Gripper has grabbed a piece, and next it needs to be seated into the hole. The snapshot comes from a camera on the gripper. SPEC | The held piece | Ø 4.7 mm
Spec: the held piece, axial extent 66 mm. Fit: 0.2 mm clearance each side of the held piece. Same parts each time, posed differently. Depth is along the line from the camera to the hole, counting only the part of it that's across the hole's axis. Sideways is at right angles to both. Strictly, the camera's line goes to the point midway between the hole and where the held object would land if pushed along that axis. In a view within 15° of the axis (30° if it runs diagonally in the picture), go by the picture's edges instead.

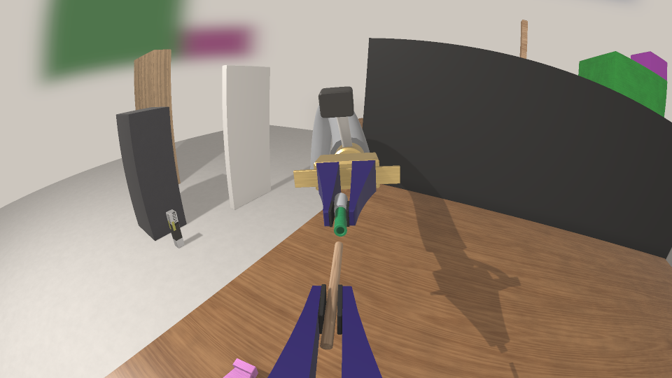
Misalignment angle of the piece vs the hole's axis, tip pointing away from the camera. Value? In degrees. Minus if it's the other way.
-5.3

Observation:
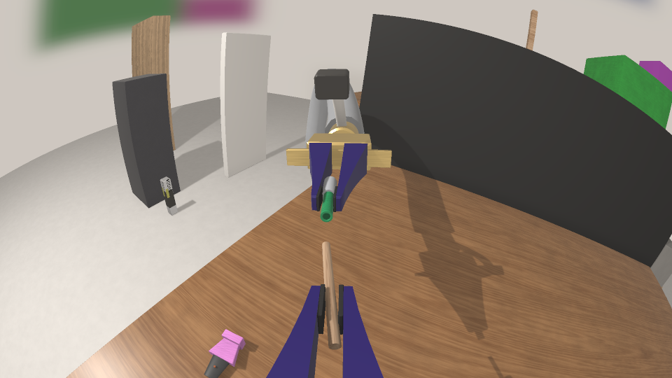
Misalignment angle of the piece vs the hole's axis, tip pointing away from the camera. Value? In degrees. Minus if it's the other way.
2.0

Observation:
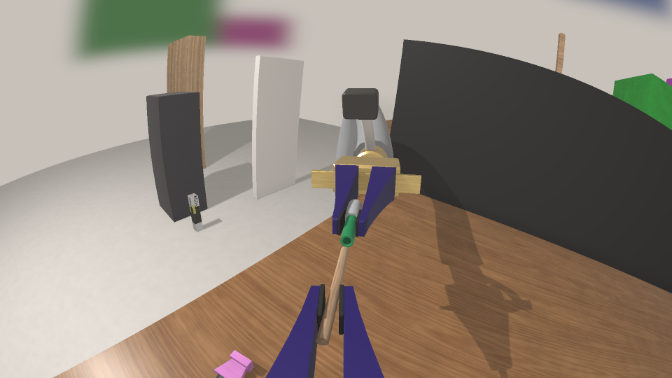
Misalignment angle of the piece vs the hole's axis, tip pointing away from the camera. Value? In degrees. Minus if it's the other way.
0.2

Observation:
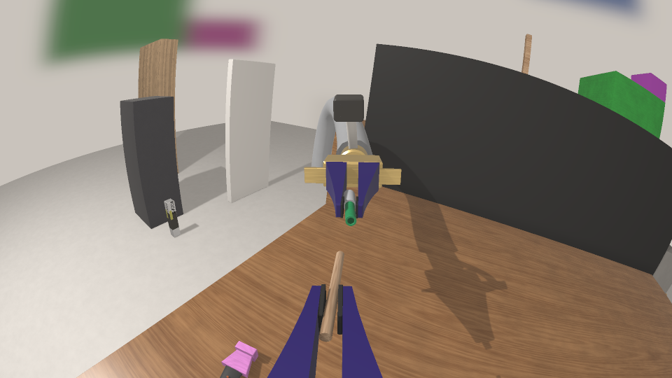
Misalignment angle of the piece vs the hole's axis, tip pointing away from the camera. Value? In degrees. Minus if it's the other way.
5.2

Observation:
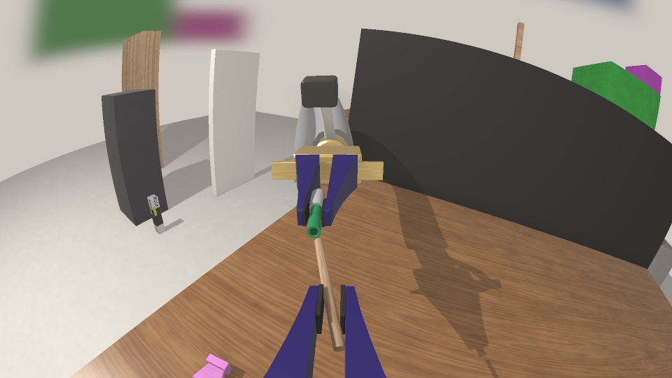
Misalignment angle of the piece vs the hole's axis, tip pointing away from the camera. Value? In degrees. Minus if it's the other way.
-6.4

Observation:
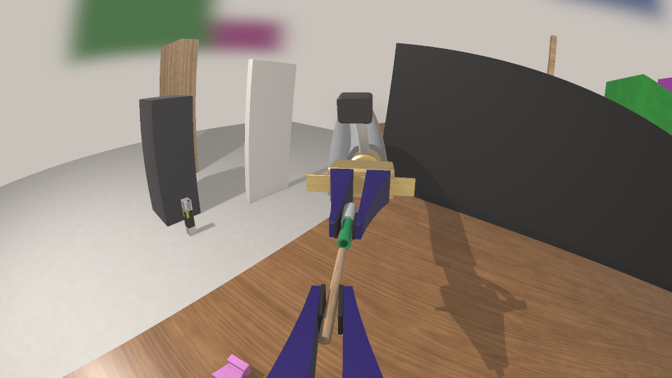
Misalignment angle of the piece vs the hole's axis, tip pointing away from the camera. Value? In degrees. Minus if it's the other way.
0.9

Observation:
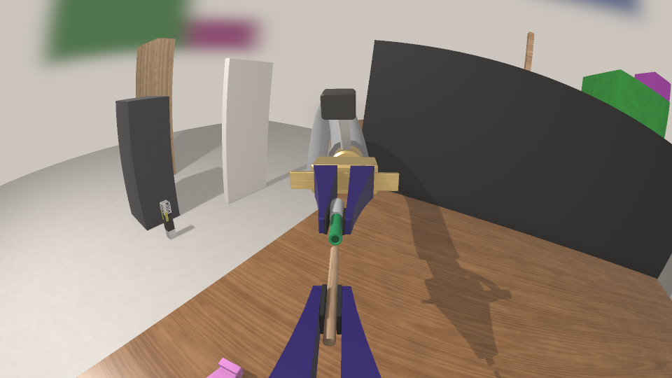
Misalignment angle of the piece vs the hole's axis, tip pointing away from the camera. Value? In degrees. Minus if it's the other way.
0.0

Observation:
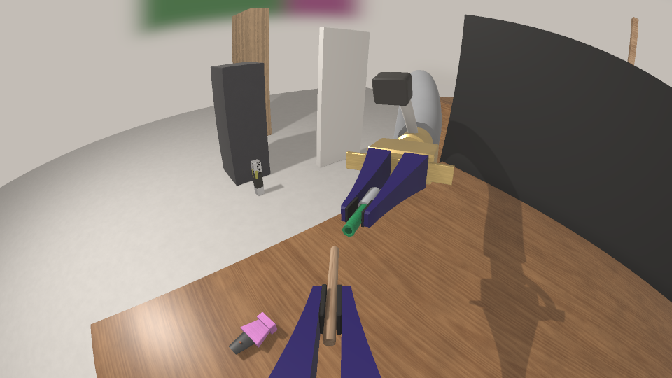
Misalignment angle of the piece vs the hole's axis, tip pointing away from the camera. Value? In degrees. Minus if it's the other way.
18.0
